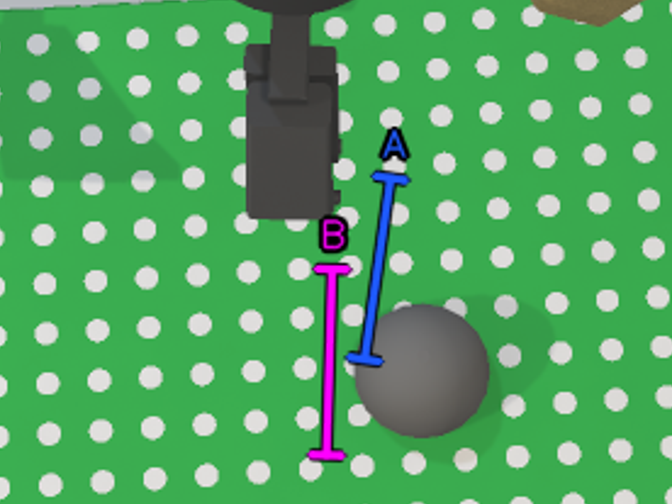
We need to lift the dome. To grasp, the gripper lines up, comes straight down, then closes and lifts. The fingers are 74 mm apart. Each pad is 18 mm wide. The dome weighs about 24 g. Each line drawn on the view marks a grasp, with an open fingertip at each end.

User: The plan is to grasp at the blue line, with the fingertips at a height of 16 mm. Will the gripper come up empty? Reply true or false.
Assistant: true
